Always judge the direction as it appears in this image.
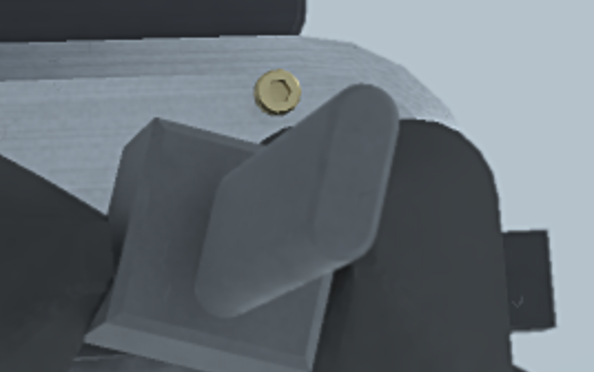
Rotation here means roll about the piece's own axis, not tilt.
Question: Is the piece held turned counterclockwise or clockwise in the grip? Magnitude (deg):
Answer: 17° clockwise
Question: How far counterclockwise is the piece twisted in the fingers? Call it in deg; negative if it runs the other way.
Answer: -17
